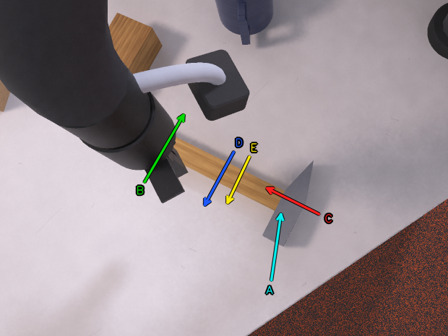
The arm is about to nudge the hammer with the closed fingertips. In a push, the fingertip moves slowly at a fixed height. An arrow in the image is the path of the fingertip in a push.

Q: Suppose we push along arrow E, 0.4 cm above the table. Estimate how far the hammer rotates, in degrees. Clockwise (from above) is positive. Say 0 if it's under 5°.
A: -40
